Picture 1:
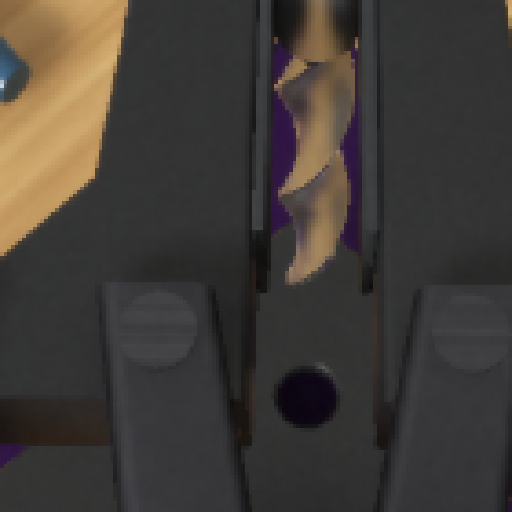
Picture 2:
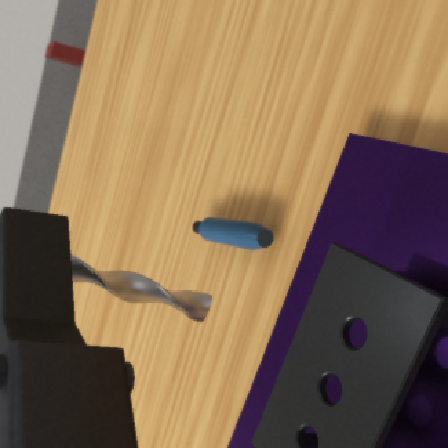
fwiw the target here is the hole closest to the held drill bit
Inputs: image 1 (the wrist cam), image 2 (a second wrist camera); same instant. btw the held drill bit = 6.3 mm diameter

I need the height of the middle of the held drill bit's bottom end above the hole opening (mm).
38.6 mm

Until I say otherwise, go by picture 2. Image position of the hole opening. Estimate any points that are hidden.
(353, 333)

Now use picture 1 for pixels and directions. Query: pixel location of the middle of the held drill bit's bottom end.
(311, 262)

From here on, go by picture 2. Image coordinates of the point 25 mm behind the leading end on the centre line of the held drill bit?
(95, 277)

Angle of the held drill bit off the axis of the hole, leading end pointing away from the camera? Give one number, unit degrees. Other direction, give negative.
-3

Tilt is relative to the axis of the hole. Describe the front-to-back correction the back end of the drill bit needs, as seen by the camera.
Leaning toward the camera

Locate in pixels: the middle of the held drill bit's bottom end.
(206, 308)

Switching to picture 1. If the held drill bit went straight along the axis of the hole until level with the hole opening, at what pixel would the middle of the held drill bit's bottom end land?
(310, 393)

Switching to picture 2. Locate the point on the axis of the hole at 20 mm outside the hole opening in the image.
(279, 321)

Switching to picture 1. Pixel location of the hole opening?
(307, 394)

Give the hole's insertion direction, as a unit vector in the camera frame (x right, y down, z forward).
[0.00, 0.55, 0.84]

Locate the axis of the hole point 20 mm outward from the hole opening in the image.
(308, 333)

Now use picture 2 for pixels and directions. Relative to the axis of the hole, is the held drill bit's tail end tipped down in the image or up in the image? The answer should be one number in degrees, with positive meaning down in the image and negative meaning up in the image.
-6

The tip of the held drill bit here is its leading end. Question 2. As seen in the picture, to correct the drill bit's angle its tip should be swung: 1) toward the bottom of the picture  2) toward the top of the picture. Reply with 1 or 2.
2

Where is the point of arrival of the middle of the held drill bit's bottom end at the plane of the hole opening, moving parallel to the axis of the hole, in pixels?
(354, 332)
